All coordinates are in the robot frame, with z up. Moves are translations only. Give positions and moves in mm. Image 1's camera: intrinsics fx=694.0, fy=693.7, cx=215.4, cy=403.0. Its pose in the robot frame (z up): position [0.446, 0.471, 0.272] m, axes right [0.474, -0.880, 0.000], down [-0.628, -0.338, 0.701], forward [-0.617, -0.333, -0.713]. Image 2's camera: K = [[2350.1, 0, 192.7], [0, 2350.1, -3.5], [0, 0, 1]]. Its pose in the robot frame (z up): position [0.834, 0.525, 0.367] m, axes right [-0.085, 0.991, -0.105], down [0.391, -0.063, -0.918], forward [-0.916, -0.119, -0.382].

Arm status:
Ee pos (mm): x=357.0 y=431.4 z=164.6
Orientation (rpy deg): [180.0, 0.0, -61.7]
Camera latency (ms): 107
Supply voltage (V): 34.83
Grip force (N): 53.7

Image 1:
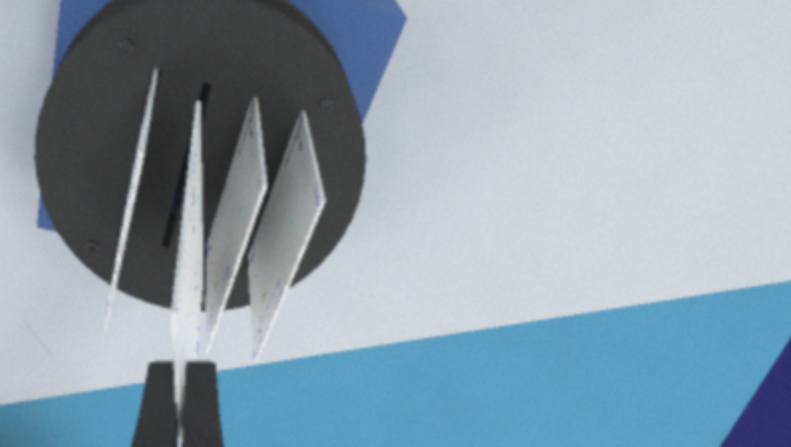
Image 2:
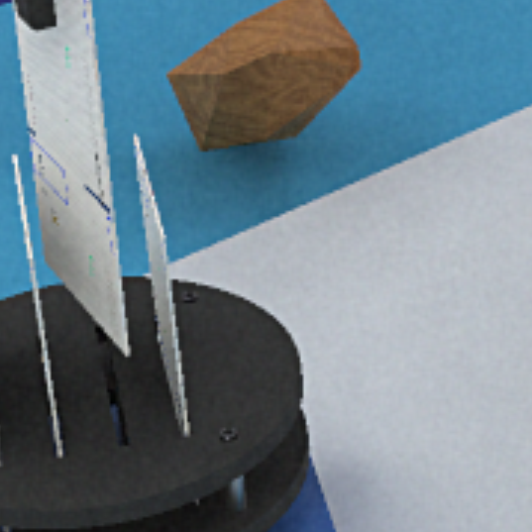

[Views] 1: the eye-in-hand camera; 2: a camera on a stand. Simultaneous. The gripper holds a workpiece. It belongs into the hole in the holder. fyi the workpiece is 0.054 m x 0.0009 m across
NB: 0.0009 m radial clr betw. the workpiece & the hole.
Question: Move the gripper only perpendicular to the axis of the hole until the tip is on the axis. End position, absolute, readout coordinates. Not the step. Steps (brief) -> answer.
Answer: Now at x=357.0 y=431.4 z=164.6
Move by x=-7.0 y=2.4 z=0.0
x: 357.0 - 7.0 = 350.0
y: 431.4 + 2.4 = 433.8
z: 164.6 + 0.0 = 164.6
Answer: x=350.0 y=433.8 z=164.6
